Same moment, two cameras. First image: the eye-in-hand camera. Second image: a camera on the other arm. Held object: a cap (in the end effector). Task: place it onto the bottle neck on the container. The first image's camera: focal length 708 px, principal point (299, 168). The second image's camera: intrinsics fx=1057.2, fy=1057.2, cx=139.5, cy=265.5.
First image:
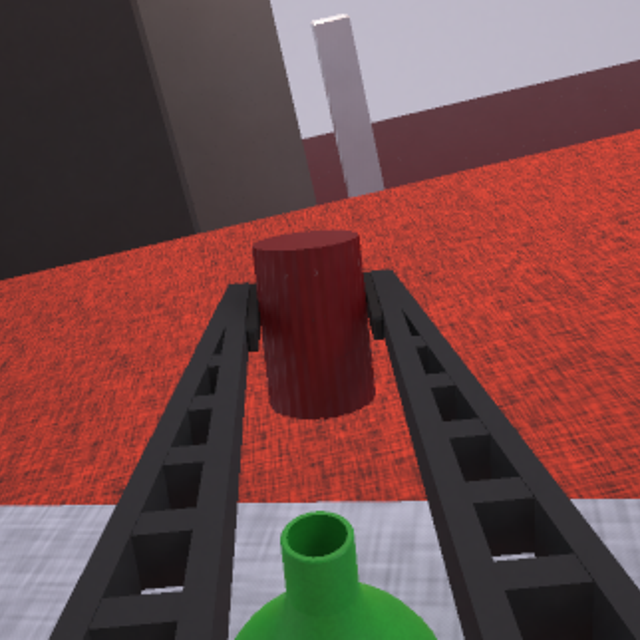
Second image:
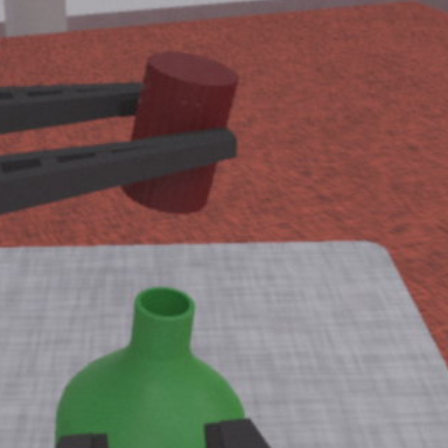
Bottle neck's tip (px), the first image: (316, 534)
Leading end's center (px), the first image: (322, 397)
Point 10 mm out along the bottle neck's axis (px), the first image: (312, 489)
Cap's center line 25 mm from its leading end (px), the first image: (307, 262)
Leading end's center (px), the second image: (164, 193)
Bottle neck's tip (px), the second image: (165, 302)
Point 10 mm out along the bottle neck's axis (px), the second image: (169, 266)
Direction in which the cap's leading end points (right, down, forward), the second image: [-0.20, 0.86, 0.47]
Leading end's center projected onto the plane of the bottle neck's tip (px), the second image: (151, 312)
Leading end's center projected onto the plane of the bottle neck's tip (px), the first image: (338, 549)

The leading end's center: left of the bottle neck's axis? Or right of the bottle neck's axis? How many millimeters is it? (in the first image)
Right, 4 mm

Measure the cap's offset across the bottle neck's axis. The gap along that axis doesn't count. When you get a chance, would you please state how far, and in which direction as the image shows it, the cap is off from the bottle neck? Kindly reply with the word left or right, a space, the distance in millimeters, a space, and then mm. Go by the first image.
right 4 mm

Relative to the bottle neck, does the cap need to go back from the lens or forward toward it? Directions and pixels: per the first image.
Back from the lens, 5 mm.

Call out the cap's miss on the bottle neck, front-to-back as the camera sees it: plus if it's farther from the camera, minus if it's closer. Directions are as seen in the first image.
-5 mm

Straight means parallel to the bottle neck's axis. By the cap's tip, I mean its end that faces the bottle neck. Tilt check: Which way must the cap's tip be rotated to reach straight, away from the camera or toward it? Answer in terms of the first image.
The tip must be rotated 7° away from the camera.

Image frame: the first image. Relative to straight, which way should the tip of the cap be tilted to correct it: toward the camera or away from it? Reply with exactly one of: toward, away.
away

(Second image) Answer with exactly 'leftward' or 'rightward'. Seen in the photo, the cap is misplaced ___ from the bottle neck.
leftward

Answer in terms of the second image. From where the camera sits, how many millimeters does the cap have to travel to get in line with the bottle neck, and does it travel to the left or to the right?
3 mm, to the right
